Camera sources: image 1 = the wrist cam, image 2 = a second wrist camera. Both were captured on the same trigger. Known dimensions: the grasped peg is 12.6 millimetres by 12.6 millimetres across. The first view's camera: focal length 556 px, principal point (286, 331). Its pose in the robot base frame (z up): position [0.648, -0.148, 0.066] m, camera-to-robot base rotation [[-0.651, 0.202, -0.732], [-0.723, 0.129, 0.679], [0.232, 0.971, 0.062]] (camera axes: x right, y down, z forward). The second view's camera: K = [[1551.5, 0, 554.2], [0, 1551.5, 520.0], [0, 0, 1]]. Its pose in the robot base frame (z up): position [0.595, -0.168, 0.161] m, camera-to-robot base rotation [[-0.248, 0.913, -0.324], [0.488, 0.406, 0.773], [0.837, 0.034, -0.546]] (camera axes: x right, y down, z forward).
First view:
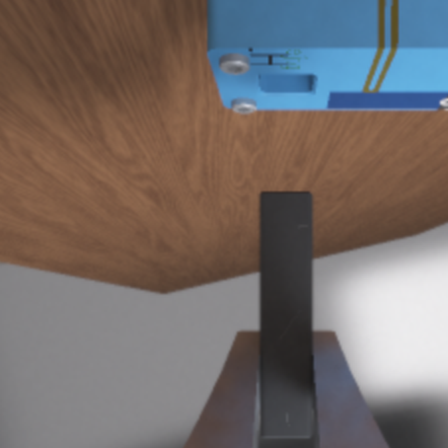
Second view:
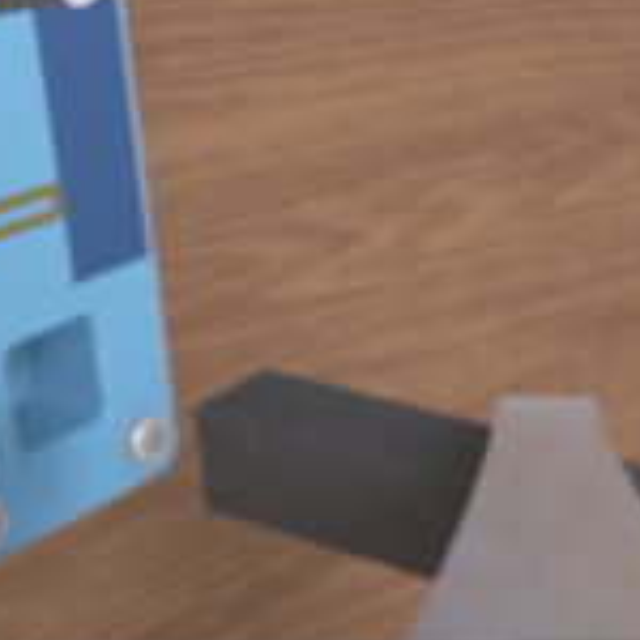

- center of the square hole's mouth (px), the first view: (286, 85)
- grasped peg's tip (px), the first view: (286, 195)
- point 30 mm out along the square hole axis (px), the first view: (286, 212)
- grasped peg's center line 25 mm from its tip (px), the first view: (286, 298)
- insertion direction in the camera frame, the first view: [0.00, -1.00, -0.06]
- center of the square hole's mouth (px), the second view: (60, 386)
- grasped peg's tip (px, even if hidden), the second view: (235, 437)
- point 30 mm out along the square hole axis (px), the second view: (265, 444)
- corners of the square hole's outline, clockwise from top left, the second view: (6, 351), (94, 314), (109, 417), (25, 459)
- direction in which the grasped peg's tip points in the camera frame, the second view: [-0.86, -0.24, 0.45]
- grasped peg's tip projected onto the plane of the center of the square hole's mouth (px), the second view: (60, 387)
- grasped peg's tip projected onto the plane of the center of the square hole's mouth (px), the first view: (286, 85)
